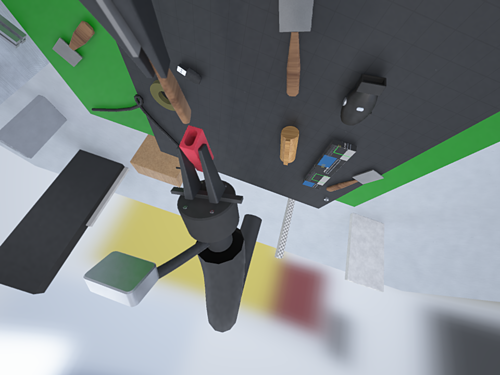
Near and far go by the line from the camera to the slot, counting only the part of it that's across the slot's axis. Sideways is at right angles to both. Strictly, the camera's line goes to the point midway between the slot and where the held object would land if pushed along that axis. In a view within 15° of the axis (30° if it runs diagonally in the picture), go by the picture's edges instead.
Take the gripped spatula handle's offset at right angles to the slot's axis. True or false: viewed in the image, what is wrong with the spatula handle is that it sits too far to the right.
True
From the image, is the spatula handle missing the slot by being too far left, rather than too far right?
No
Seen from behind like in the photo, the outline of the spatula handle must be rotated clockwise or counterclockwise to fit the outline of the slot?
clockwise
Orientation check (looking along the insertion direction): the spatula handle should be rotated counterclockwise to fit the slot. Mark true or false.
False
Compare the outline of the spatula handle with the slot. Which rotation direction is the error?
Counterclockwise
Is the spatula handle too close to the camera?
No.
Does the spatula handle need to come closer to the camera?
Yes.
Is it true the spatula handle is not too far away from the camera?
No
